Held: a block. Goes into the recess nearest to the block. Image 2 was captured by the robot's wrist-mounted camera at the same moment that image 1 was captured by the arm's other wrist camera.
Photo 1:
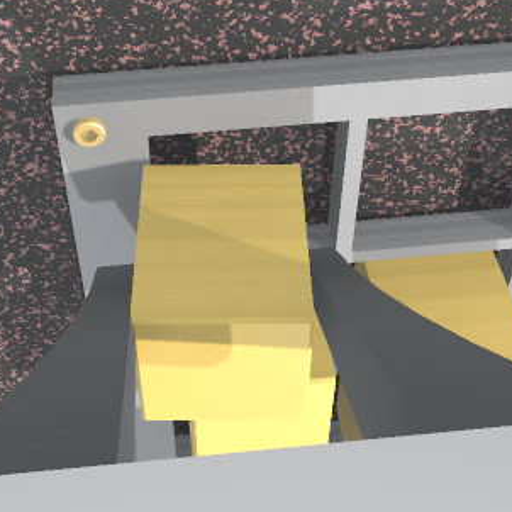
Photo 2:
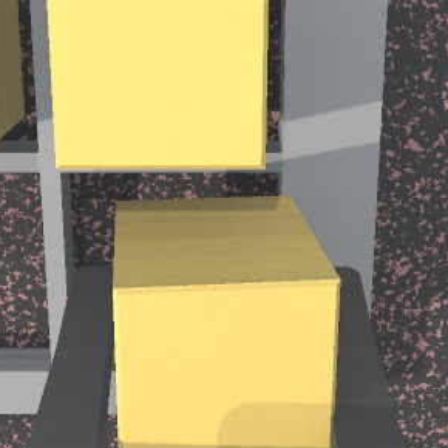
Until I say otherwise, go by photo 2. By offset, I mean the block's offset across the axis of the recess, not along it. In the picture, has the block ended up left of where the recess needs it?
No
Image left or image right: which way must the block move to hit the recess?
Image left
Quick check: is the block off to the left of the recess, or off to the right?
It's off to the right.
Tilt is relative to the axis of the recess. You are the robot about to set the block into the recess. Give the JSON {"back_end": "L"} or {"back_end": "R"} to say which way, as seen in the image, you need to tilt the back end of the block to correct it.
{"back_end": "L"}
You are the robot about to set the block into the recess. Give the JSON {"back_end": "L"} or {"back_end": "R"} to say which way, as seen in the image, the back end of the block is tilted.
{"back_end": "R"}
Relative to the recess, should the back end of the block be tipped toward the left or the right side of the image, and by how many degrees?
Toward the left side, 6 degrees
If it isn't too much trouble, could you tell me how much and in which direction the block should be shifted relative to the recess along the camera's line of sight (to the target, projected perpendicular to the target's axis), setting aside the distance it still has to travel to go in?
1.3 mm away from the camera
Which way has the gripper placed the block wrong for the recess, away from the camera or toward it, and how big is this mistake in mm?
Toward the camera, 1.3 mm.
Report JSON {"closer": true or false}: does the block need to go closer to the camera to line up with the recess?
{"closer": false}
